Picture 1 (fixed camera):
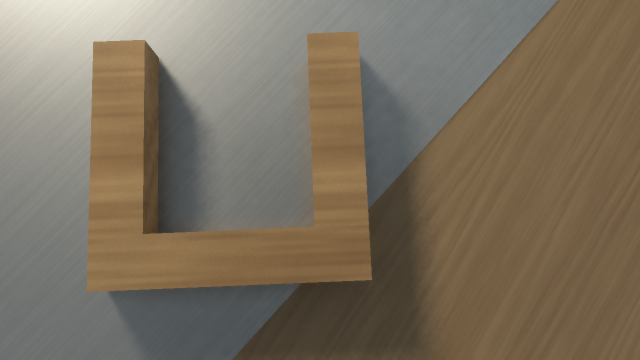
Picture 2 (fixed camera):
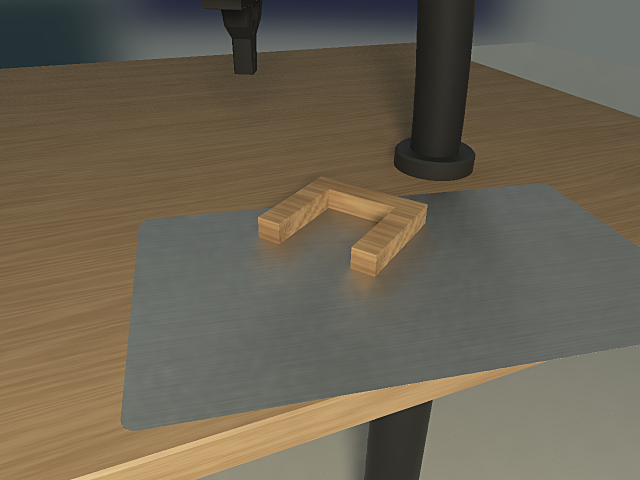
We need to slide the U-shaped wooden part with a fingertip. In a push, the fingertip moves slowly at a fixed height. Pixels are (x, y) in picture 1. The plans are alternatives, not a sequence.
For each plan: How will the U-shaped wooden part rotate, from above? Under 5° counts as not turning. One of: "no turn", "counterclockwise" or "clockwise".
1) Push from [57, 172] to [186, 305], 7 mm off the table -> counterclockwise
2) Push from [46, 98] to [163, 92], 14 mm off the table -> clockwise
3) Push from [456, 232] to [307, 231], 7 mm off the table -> clockwise
